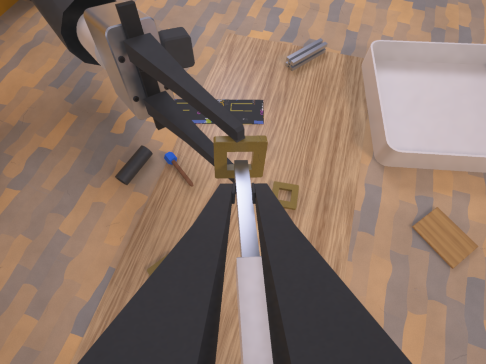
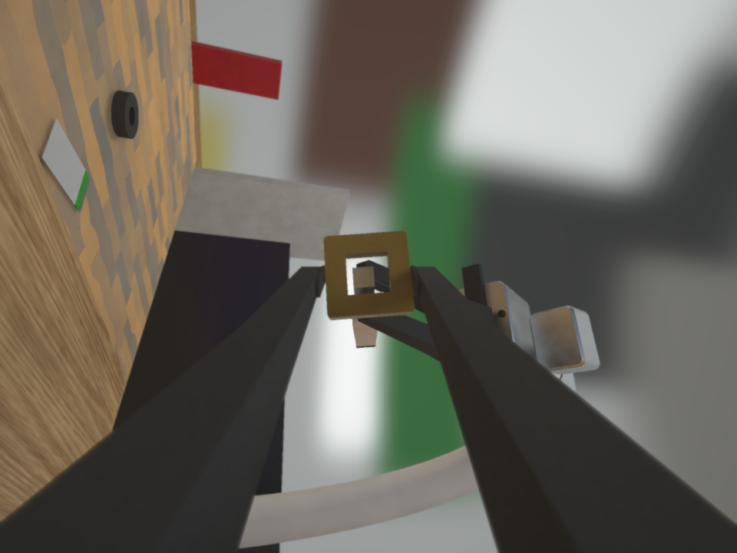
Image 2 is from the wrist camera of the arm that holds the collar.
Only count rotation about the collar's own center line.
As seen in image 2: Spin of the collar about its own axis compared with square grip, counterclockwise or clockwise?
counterclockwise
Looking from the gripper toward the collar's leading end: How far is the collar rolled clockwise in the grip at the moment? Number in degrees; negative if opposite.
-4
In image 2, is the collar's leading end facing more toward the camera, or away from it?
away
